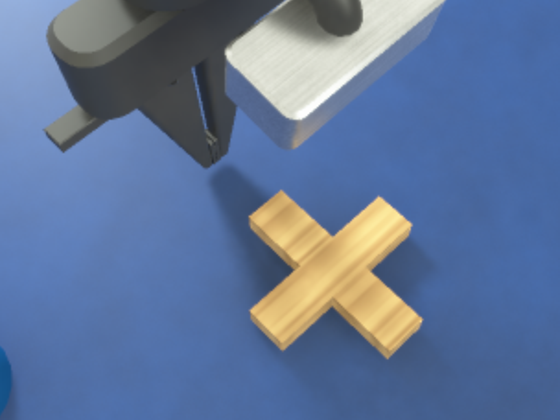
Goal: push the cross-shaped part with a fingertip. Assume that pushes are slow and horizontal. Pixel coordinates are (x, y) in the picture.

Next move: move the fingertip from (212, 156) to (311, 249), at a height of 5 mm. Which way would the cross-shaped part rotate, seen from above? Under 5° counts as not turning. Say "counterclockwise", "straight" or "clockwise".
straight
